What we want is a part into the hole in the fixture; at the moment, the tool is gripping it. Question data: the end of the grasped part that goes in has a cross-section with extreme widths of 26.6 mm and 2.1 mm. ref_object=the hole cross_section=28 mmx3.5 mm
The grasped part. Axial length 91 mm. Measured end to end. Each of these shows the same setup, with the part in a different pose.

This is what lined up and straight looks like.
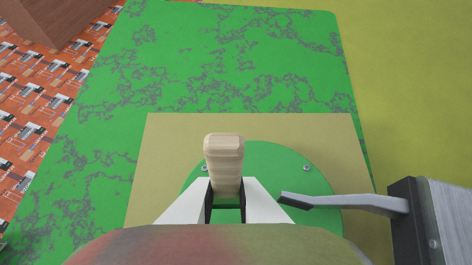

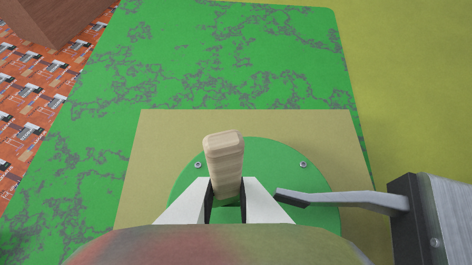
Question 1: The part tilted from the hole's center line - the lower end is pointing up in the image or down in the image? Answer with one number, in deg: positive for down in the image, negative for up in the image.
0
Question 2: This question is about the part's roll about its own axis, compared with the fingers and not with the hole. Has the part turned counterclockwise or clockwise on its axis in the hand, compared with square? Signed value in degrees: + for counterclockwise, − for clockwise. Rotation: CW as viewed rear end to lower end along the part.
15
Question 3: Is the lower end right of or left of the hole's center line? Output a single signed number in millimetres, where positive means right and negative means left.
4.7
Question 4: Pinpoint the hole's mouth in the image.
[220, 204]

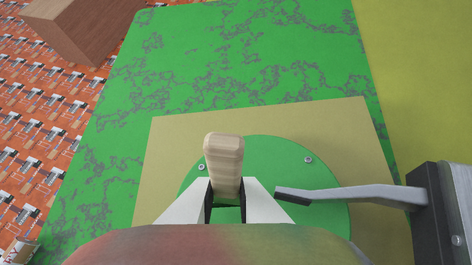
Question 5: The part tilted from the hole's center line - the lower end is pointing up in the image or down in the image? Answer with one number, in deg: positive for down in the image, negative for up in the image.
1
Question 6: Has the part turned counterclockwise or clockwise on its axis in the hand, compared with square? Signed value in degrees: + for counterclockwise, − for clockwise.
-7
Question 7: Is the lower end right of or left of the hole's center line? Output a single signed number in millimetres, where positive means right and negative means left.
3.0
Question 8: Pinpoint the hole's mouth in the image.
[224, 204]

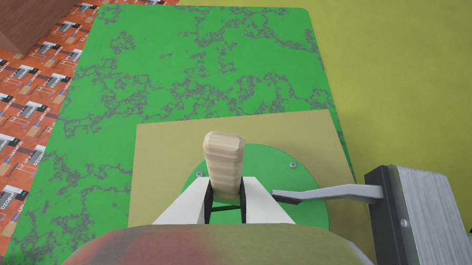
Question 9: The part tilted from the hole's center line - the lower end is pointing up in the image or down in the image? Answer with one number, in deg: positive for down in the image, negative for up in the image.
2
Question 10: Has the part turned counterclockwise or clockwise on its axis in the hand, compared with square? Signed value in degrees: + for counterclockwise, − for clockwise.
-10
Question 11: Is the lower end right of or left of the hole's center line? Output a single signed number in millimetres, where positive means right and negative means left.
2.2
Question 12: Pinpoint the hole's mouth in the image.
[224, 208]

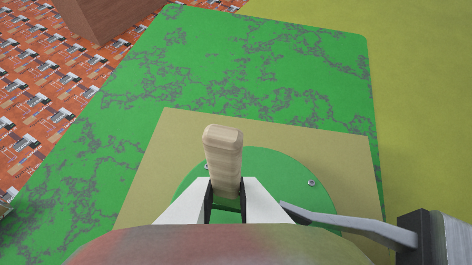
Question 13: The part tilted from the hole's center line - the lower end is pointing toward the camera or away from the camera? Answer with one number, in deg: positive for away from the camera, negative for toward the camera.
0
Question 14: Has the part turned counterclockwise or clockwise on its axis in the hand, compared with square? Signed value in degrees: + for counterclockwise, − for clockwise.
-14
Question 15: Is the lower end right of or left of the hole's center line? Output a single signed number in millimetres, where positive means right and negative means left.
3.1
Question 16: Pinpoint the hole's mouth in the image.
[223, 207]

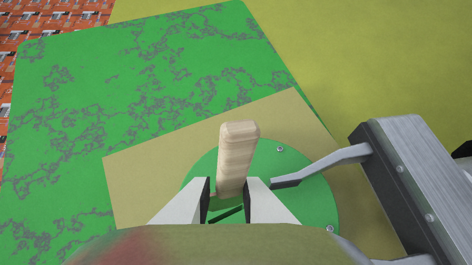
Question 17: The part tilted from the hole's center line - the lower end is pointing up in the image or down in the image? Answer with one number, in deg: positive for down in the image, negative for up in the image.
6
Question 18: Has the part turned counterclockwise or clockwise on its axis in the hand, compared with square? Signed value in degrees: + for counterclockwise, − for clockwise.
14
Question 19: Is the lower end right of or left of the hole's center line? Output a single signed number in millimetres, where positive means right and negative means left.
-0.7
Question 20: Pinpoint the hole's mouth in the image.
[226, 214]

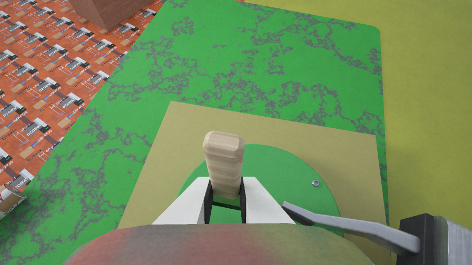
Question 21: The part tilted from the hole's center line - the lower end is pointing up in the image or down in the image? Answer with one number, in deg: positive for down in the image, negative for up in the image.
0
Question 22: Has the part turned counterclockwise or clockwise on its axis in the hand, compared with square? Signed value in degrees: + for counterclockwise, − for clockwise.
-12
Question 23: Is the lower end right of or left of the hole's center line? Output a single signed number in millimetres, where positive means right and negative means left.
0.0
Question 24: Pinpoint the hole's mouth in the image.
[227, 205]

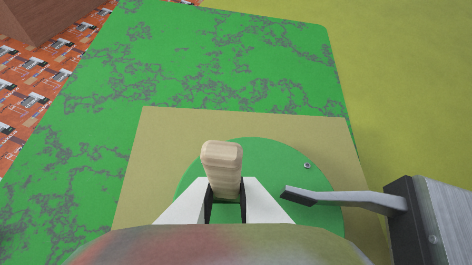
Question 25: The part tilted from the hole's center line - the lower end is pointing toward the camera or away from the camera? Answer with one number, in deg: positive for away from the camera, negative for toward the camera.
8
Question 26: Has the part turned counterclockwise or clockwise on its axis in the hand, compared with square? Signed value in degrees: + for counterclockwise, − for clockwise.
-7
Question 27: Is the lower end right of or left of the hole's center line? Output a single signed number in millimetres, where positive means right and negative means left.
-0.2
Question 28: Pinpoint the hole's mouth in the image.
[228, 201]
